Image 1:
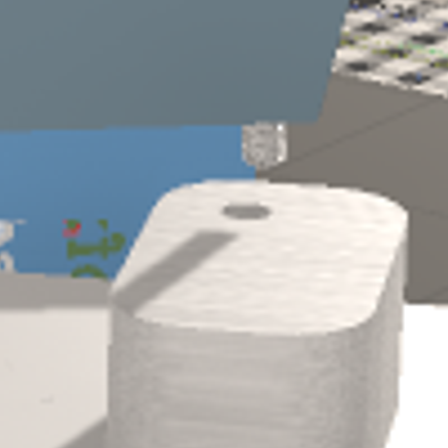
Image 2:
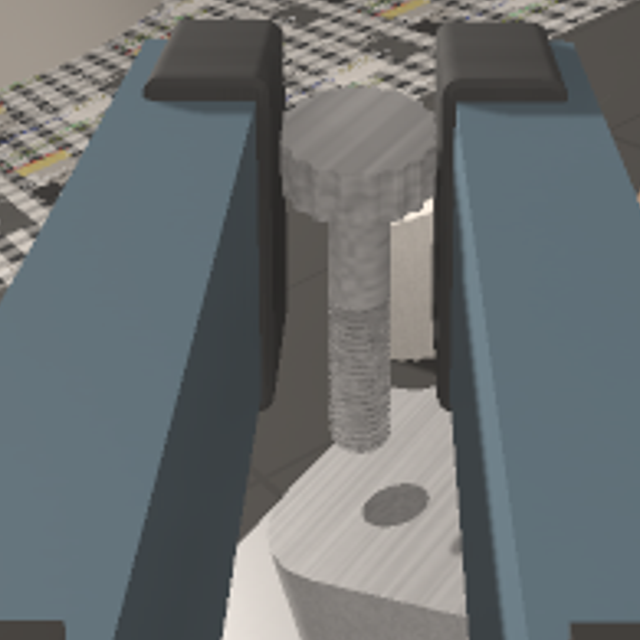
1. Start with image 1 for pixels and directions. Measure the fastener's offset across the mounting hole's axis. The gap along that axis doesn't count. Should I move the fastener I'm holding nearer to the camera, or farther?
I should move it nearer.
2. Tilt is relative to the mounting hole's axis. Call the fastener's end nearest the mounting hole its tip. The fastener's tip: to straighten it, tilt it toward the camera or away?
Toward, by 17.9°.
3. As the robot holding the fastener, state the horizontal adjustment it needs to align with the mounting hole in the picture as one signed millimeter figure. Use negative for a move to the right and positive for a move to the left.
+1.8 mm
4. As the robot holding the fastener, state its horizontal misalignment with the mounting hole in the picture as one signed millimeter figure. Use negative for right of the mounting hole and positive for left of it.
-1.8 mm
